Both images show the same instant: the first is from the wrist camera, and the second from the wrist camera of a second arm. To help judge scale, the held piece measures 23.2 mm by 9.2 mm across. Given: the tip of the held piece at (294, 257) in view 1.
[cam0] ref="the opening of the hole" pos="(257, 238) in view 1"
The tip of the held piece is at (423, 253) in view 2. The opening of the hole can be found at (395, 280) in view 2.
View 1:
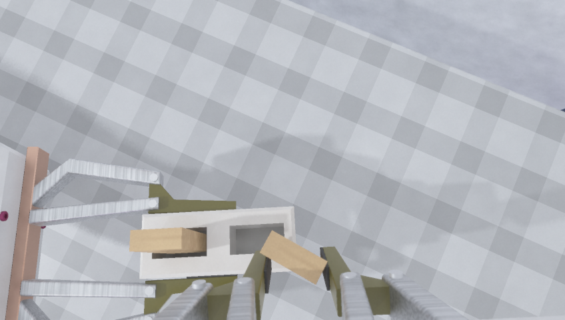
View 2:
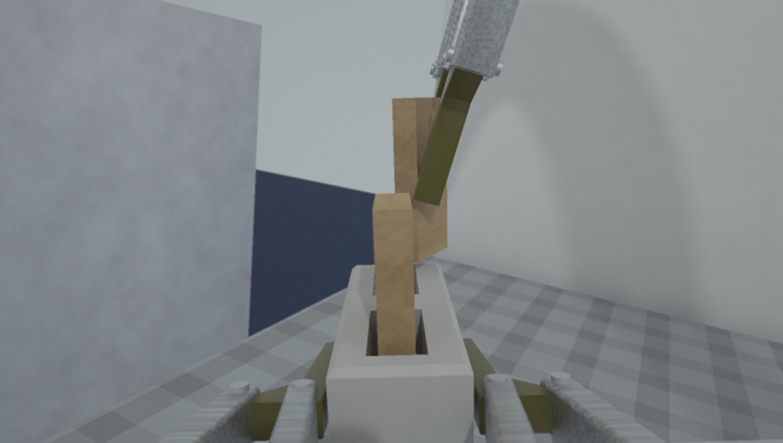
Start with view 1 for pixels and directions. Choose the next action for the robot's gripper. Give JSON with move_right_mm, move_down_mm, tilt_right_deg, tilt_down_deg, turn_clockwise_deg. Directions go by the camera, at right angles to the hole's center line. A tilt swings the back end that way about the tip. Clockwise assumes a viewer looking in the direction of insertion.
{"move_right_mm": -19.5, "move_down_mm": -9.8, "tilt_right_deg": 0, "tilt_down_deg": 0, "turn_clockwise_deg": -32}
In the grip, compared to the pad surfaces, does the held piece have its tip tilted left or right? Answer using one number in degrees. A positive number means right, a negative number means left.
0
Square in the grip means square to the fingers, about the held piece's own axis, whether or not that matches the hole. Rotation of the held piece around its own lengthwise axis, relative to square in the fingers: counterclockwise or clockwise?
clockwise
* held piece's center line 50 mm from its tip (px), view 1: (293, 257)
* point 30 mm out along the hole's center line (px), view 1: (250, 235)
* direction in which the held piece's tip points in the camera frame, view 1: [0.03, 0.26, 0.97]
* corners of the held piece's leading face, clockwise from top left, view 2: (396, 259), (426, 244), (447, 247), (419, 262)
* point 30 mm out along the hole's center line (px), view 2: (392, 194)
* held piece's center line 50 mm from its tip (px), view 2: (420, 118)
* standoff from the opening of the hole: 4 mm
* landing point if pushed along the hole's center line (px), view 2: (423, 263)
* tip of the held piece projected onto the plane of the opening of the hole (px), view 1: (294, 257)
